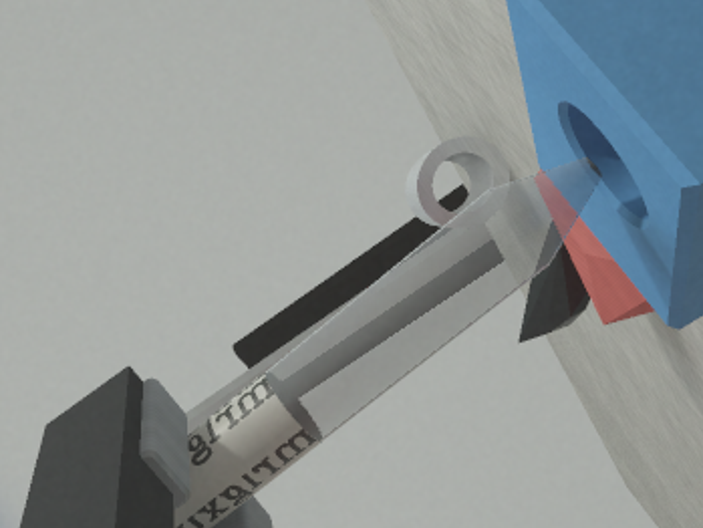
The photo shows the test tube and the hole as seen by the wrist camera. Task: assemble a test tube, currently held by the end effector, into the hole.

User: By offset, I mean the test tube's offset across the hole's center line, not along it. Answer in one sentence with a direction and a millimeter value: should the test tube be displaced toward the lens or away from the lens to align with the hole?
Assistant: It should be displaced 1.9 mm toward the lens.
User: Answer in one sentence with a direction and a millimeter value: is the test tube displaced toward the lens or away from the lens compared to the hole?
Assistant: It is displaced 1.9 mm away from the lens.
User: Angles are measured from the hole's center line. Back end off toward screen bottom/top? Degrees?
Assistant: Toward screen bottom, 5°
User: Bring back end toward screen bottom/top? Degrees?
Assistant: Toward screen top, 5°
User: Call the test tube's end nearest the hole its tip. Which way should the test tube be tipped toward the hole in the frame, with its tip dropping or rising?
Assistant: dropping
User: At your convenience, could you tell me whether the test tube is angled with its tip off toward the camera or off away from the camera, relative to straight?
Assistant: Toward
